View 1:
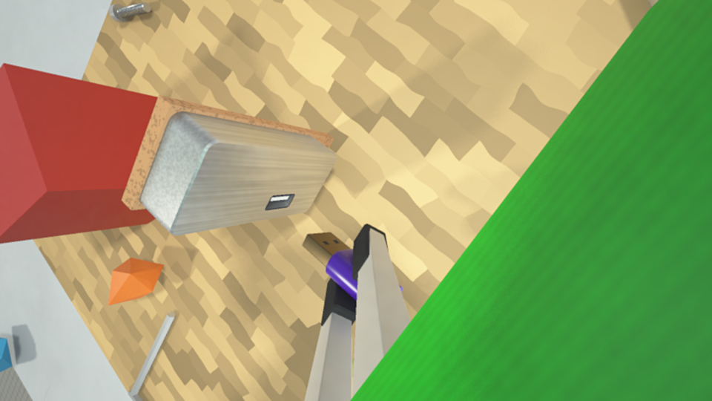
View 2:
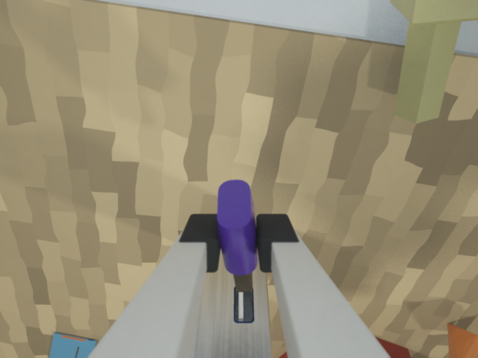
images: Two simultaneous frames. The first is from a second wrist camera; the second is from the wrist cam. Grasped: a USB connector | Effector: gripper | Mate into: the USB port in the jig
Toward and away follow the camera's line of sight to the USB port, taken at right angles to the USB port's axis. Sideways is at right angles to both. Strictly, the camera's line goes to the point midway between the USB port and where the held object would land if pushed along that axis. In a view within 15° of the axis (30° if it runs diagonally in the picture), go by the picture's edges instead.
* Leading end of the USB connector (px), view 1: (316, 238)
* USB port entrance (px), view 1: (280, 201)
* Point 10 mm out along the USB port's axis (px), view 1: (300, 218)
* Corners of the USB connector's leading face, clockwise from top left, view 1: (306, 233), (330, 231), (325, 242), (301, 245)
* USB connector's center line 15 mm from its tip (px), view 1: (348, 265)
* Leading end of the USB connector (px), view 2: (244, 271)
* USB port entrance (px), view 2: (243, 303)
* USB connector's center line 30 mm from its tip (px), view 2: (234, 206)
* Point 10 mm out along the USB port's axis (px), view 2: (244, 283)
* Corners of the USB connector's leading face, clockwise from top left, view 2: (236, 253), (251, 252), (253, 291), (236, 292)
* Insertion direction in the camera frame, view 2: [0.00, 0.78, 0.62]
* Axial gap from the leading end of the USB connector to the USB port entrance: 20 mm
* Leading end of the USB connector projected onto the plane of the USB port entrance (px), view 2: (243, 314)
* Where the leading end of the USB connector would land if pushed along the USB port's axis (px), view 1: (273, 202)
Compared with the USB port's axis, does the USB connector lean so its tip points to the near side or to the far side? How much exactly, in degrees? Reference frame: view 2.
Far side, 10°
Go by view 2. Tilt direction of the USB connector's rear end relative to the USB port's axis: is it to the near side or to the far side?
Near side
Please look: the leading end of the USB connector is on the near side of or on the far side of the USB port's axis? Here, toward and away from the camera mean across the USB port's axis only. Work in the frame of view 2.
Near side
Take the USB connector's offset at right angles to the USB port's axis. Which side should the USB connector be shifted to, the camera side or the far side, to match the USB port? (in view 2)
The far side, 4 mm.
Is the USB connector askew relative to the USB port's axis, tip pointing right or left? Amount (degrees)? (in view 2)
Right, 4°
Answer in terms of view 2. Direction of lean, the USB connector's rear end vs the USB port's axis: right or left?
Left
